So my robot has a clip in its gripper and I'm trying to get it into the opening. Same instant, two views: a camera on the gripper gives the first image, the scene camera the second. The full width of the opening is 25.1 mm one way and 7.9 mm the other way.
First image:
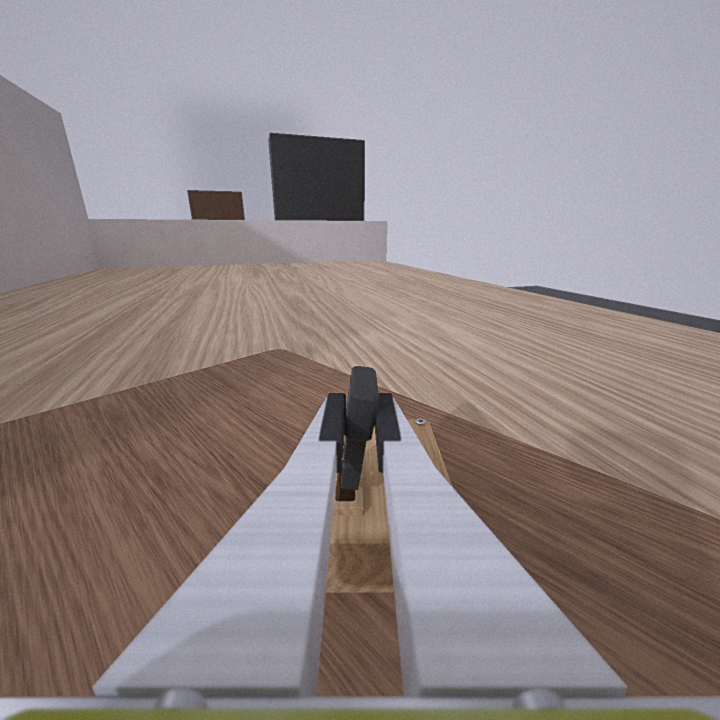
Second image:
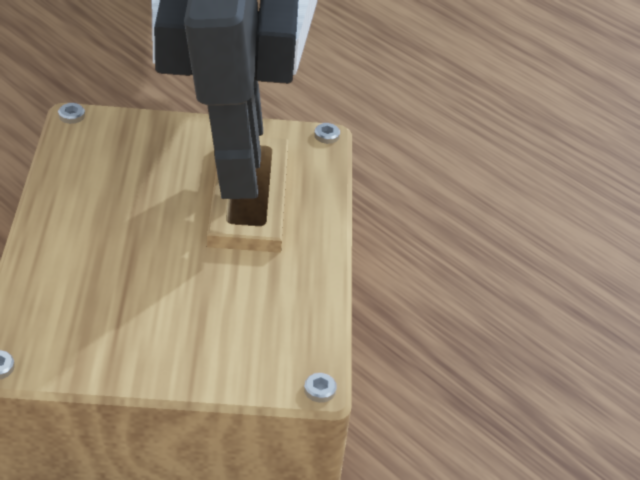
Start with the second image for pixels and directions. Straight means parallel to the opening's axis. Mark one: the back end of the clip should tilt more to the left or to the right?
right

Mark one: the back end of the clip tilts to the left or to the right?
left

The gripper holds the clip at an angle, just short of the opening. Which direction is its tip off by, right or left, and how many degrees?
Right, 8 degrees

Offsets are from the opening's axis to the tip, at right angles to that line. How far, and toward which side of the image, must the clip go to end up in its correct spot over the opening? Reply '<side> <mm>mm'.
right 1.6mm

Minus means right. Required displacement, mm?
-1.6 mm
